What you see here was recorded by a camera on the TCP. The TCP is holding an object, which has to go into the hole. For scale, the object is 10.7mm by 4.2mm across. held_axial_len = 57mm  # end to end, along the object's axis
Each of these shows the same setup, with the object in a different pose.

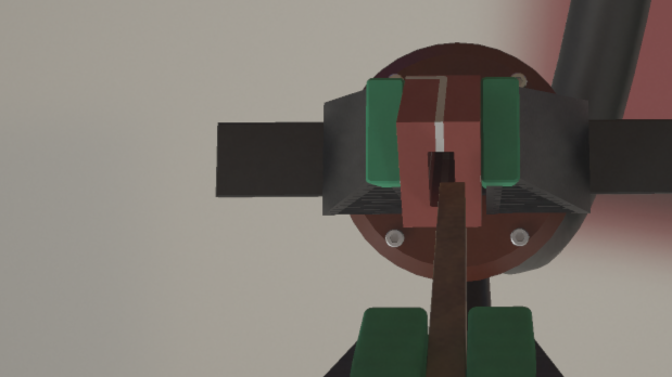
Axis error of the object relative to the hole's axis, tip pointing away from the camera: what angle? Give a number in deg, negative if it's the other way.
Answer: 8

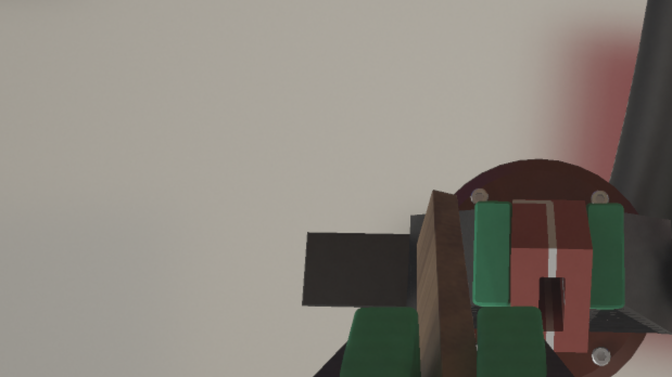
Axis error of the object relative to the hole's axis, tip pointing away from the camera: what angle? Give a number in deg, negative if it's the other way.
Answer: 4

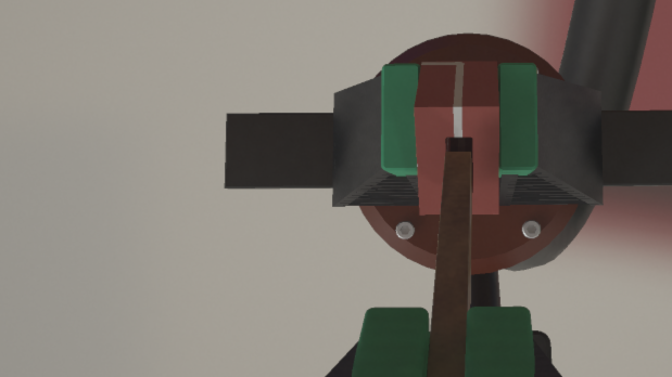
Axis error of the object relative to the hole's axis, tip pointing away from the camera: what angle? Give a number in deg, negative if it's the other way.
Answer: 0

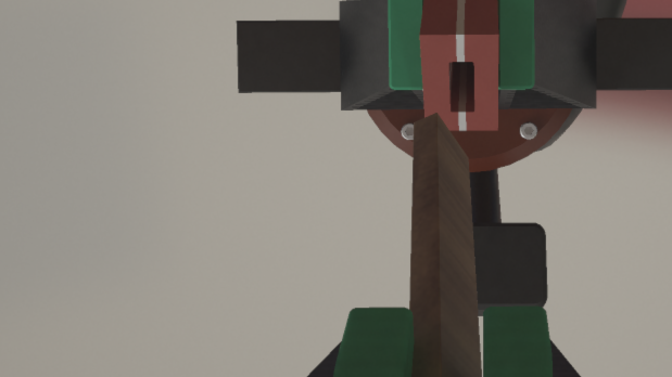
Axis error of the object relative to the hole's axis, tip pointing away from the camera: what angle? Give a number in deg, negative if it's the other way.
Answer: -1

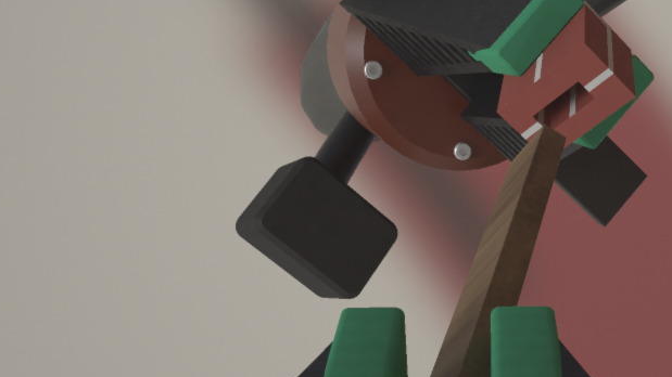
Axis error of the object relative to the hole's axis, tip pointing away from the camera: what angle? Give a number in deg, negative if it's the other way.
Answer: -5

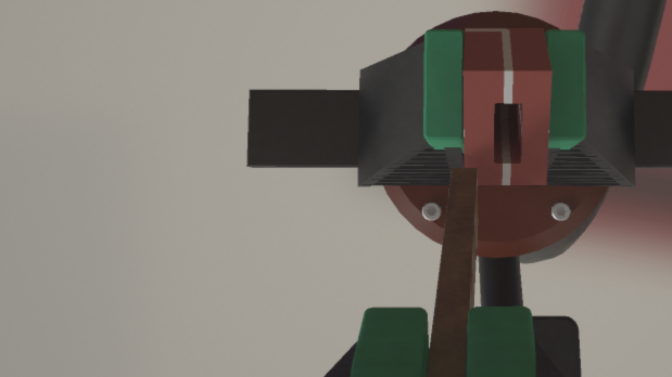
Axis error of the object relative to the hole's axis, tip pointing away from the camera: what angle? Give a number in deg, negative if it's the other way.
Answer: 4

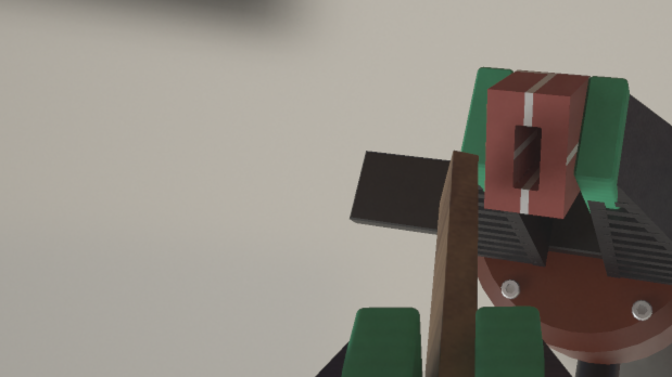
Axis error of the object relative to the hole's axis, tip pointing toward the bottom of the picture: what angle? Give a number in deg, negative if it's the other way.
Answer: -13

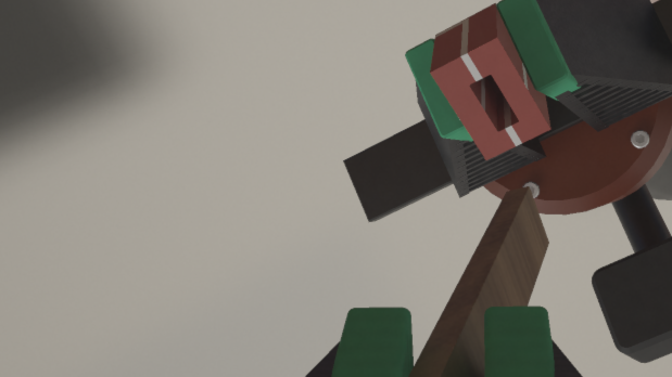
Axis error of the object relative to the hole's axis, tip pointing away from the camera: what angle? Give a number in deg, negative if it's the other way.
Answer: 10
